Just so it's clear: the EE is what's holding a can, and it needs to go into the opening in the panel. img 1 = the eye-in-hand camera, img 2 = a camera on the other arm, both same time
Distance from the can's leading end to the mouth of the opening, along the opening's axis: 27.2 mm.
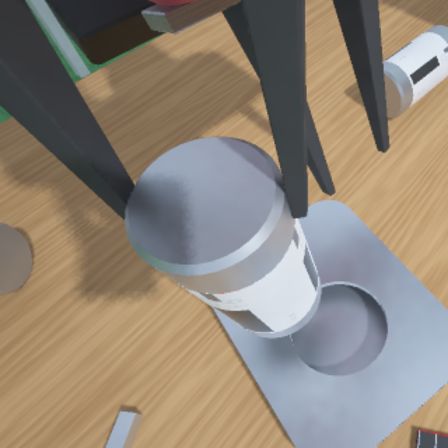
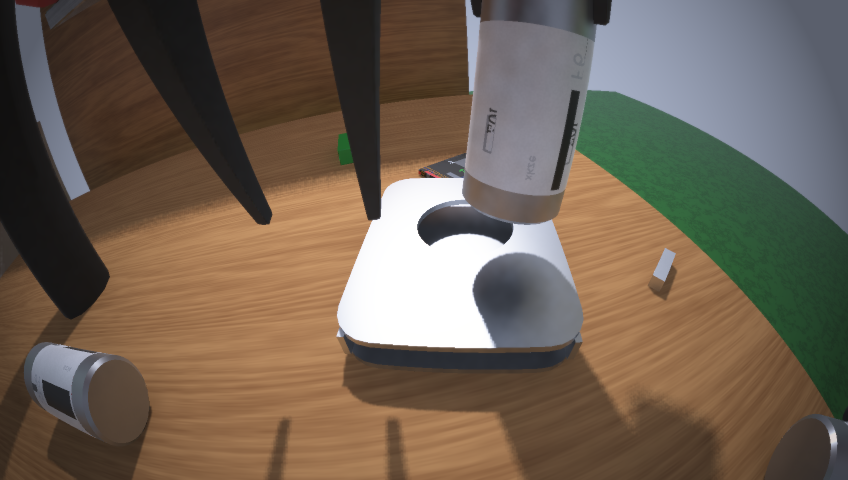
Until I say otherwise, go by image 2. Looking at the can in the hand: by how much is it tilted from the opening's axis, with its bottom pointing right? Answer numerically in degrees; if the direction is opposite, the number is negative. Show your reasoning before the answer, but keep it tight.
Bottom at [510, 201]
50 mm back along its center line: [530, 84]
If it were straight, that would be at [516, 84]
The difference has a component of 15.5 px right
At about 2.67 px/mm, that's 15.5 / 2.67 = 5.8 mm
Its top leans asin(5.8 / 50) = 7° that way, so its bottom points left
So: -7
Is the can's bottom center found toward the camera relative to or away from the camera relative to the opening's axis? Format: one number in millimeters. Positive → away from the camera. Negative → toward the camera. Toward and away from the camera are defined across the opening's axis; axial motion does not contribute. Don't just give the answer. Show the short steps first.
Image 2: bottom at [510, 201], opening at [465, 224]
Image 1: bottom at [277, 293], opening at [338, 325]
Let g be the gap along the axis, d the offset away from image 2's camera, and s the offset to the right in image 2
s ≈ 21.1 mm
In image 2 it looks 9.7 mm out along the axis: 0.82 g + 0.57 d - 0.04 s = 9.7
In image 1 it looks 17.3 mm out along the axis: 0.35 g - 0.83 d - 0.43 s = 17.3
Solving: g = 27.0 mm, d = -20.4 mm
So: -20.4
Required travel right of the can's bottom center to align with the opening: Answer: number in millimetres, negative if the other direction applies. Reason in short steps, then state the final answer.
Bottom at [510, 201], opening at [465, 224]
Gap along the axis ≈ 27.2 mm
Pushed straight in, it lands at [505, 250]
Its miss has a component of 41.6 px right
Scale that way ≈ 1.97 px/mm
Offset = 41.6 / 1.97 = 21.1 mm
So: -21.1
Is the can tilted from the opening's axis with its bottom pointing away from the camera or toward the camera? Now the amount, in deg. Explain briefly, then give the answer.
If it were straight, the can would be seen about 59° from end-on
It's seen about 66° from end-on
Its top leans 66 - 59 = 7° away from the camera, so its bottom points toward the camera
So: 7 deg toward
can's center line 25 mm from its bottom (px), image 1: [263, 275]
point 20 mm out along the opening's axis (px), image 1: [337, 310]
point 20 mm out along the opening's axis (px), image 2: [465, 191]
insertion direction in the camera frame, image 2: [0.07, 0.80, 0.60]
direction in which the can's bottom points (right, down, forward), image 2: [-0.06, 0.84, 0.54]
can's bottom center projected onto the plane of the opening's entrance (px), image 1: [285, 314]
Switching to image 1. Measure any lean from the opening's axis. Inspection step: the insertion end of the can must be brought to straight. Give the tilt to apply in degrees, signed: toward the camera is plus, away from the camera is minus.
8°
